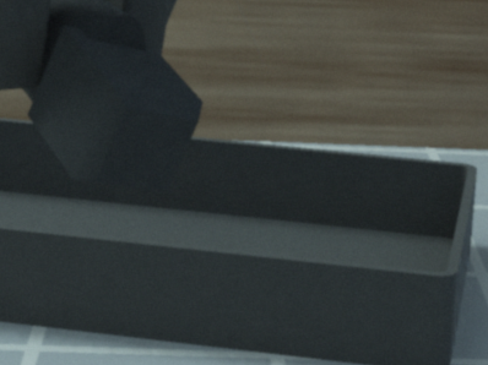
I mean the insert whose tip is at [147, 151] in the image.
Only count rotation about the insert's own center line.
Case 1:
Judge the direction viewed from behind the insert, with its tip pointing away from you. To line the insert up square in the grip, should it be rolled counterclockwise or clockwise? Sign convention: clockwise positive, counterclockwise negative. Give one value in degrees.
15

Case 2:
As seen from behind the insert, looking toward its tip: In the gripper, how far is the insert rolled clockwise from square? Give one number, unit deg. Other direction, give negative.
-15

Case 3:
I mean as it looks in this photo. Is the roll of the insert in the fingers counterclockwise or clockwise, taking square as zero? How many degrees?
Clockwise, 15°
